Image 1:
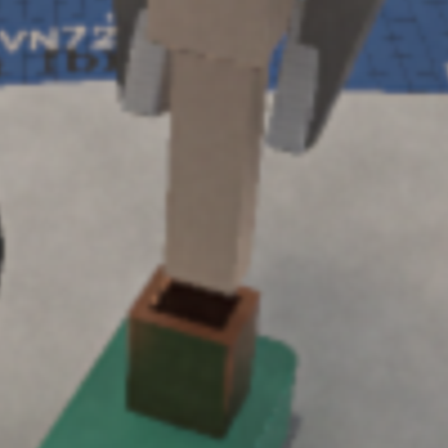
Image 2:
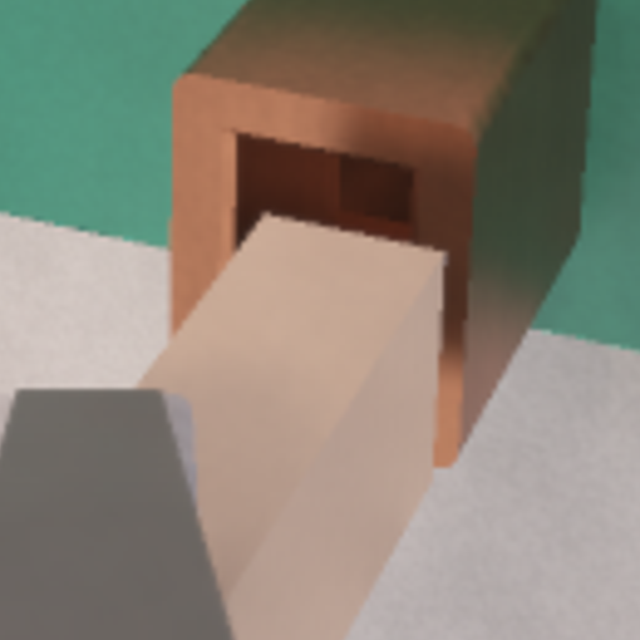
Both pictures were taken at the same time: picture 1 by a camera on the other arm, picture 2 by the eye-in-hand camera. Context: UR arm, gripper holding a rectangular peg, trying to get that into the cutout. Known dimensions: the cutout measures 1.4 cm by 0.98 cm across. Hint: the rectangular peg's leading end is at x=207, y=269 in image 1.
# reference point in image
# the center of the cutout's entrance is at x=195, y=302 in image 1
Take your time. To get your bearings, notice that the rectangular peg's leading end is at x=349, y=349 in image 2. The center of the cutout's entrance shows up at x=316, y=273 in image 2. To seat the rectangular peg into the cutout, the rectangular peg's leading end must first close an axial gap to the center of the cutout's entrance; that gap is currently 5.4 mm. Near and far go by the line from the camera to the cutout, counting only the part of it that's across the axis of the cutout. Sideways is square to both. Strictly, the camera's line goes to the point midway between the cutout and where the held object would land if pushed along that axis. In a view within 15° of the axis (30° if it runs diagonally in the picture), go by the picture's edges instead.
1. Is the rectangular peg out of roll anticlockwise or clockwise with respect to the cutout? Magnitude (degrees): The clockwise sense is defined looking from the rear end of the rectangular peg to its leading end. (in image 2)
0°
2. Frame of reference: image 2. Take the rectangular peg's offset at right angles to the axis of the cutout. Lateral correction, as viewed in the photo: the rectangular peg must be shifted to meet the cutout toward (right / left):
Left
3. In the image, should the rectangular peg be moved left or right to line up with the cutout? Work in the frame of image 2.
Left
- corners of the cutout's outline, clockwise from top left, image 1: x=170, y=277, x=239, y=297, x=221, y=329, x=150, y=308
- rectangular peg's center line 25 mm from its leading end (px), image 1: x=215, y=158
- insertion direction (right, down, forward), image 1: [-0.04, 0.81, 0.58]
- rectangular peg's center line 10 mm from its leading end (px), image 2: x=283, y=451
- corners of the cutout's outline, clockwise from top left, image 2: x=232, y=140, x=409, y=175, x=398, y=404, x=227, y=365
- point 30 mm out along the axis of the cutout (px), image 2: x=95, y=589
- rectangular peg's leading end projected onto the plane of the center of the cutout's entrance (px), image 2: x=382, y=298
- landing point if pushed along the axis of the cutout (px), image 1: x=205, y=291
